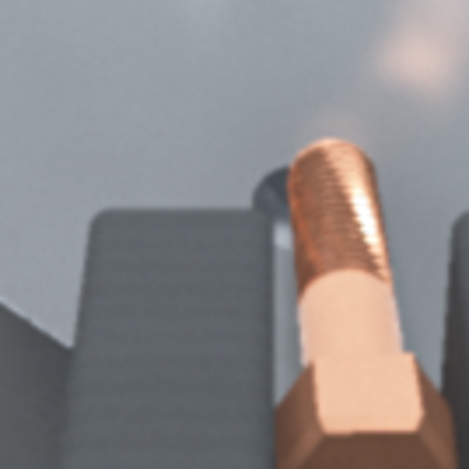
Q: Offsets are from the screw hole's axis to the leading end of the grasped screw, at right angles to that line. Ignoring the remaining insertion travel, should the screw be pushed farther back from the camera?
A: Yes.

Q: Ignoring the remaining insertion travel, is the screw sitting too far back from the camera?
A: No.

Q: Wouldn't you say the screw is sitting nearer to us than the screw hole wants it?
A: Yes

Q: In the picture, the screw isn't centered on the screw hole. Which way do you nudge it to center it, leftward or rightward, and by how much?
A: Leftward, 2 mm

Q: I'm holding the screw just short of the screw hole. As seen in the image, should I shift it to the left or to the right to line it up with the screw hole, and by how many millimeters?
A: To the left, 2 mm

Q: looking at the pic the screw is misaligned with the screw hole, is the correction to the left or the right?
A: to the left

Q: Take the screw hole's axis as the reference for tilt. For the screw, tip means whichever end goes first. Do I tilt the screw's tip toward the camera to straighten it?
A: No.

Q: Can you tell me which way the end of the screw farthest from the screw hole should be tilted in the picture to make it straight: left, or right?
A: Left
